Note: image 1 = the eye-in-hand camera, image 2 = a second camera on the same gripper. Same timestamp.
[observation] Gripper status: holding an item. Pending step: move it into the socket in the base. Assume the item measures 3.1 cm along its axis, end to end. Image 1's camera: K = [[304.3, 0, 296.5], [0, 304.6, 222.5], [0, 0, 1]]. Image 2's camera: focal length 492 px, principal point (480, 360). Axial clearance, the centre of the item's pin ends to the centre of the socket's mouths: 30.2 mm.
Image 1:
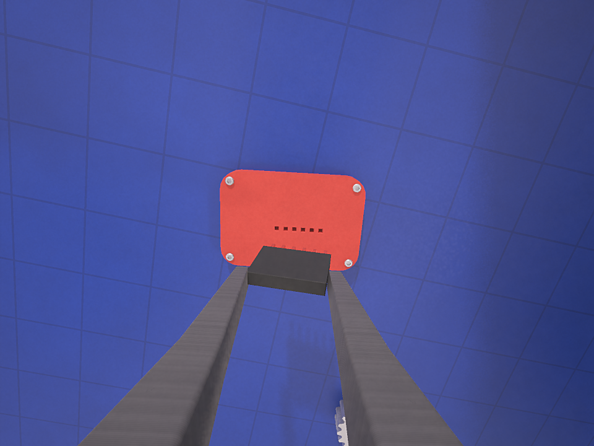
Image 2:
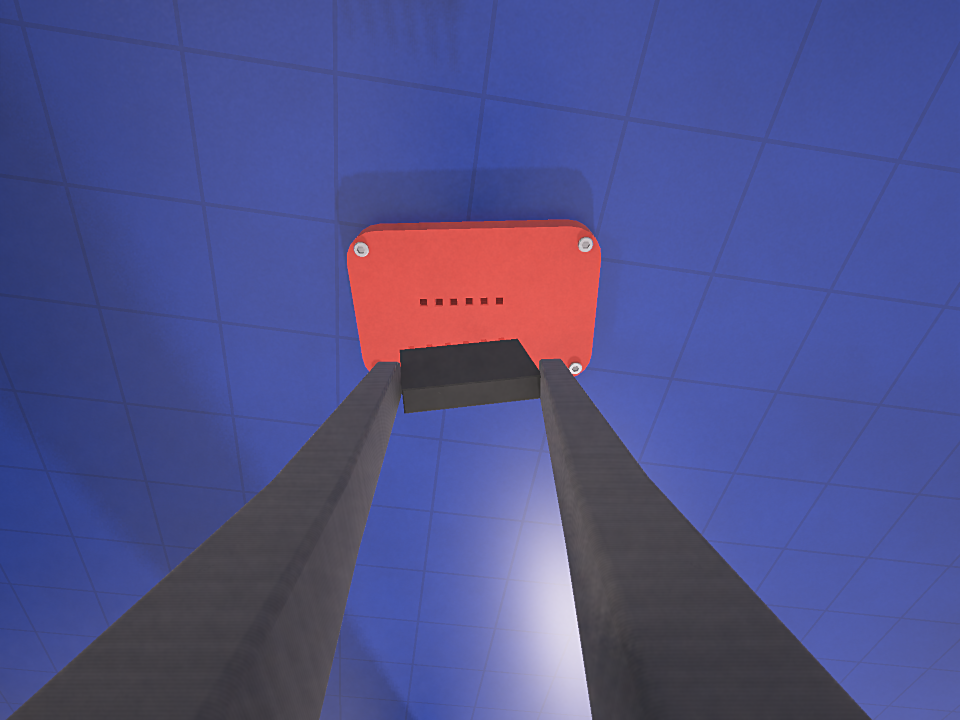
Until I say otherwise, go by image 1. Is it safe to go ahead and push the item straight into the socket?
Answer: No. Tilt the item's back end 11 degrees right and 5 degrees closer to the camera, pivoting on its leading end. Then push it straight in.
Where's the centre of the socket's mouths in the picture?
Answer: (298, 229)
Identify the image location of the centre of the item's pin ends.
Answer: (299, 248)
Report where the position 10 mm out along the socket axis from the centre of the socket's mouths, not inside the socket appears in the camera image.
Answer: (298, 235)
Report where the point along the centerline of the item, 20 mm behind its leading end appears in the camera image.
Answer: (290, 269)
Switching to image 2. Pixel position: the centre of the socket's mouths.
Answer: (461, 301)
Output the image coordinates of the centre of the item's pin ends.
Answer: (456, 344)
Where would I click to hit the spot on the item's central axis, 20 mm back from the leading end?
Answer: (466, 374)
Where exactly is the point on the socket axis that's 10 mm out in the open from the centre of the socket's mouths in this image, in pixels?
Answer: (460, 314)
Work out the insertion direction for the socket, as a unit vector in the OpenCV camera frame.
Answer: [0.01, -0.50, 0.87]
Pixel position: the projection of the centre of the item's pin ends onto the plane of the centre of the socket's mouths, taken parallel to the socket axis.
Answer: (461, 301)
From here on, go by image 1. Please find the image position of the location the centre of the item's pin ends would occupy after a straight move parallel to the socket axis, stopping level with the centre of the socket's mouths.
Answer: (298, 229)
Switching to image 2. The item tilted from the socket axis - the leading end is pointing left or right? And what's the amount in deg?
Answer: 9 degrees left
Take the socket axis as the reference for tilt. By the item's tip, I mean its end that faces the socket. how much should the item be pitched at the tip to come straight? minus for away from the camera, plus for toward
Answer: +8°
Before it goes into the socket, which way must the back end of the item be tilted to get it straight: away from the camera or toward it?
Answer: The back end must be tilted 8° away from the camera.
